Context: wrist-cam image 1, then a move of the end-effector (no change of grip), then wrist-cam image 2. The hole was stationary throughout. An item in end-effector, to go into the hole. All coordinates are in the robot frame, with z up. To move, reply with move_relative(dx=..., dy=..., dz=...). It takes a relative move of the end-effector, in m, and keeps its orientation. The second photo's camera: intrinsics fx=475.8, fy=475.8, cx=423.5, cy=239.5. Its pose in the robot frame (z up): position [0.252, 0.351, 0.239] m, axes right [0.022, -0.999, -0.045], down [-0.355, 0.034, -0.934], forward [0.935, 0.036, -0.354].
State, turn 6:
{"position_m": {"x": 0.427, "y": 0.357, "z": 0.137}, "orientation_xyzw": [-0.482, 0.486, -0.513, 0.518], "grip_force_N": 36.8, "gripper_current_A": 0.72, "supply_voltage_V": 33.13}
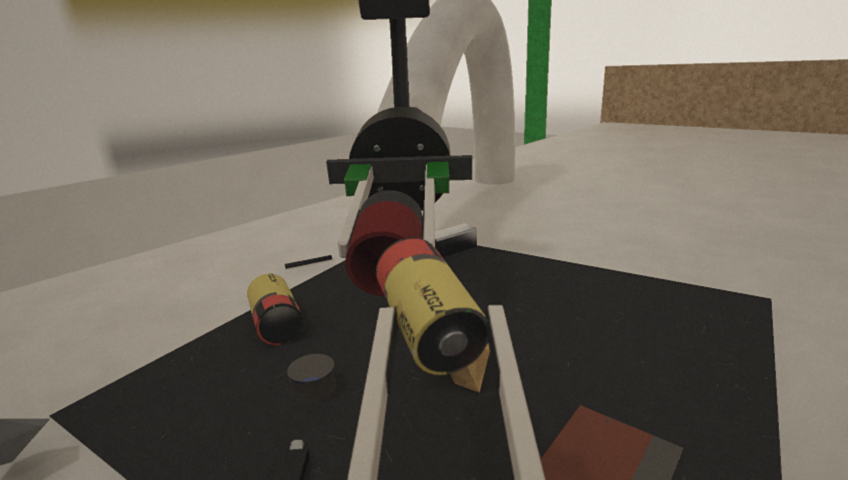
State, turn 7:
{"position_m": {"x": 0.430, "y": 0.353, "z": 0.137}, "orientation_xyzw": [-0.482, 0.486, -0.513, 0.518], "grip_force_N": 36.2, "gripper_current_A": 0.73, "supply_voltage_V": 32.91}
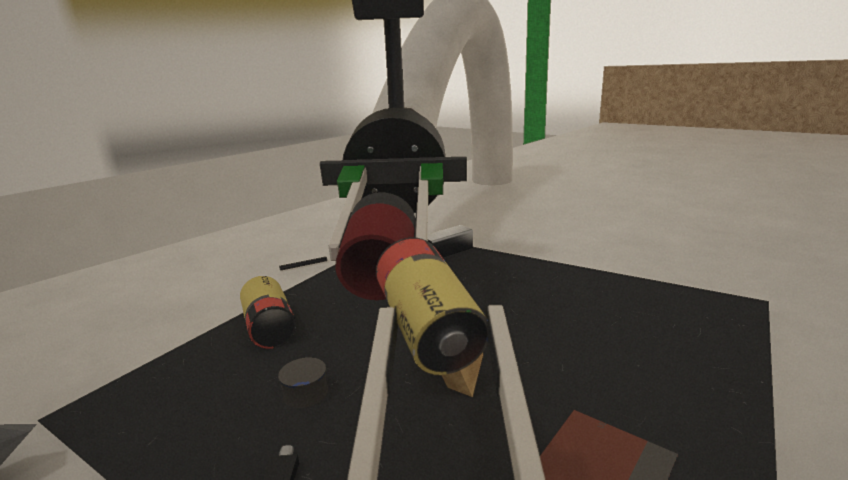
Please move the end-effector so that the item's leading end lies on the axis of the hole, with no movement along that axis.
move_relative(dx=0.001, dy=0.018, dz=-0.004)
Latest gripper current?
0.73 A
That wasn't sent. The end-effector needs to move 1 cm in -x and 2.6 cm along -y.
move_relative(dx=-0.010, dy=-0.026, dz=0.000)
